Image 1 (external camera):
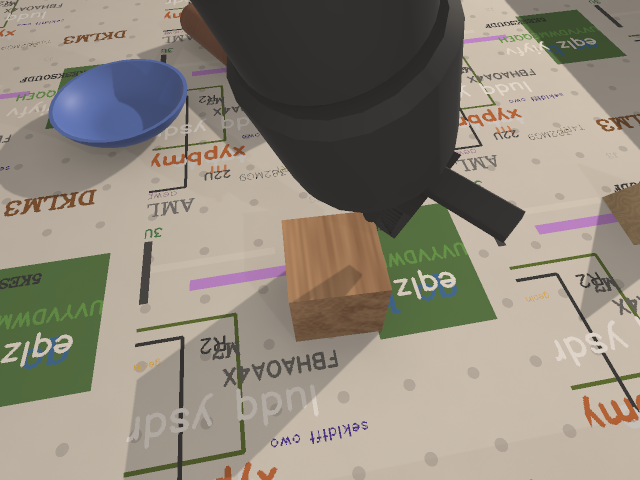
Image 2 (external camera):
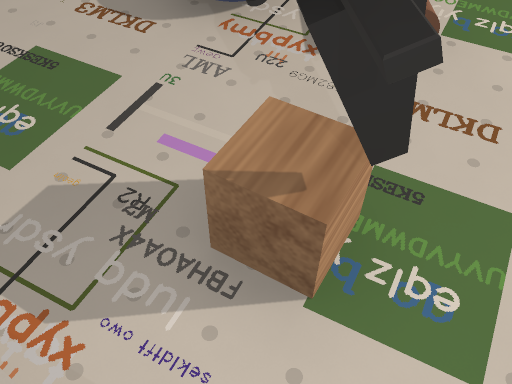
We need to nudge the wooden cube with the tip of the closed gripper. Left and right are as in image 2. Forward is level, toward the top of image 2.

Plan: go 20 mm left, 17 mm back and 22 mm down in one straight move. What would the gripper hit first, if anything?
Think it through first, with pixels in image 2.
Path of the gripper's tip: (385, 151) to (325, 230)
Height above the table: 63 mm to 41 mm
After 16 mm, a finger hits the wooden cube at (336, 189).
Answer: The wooden cube
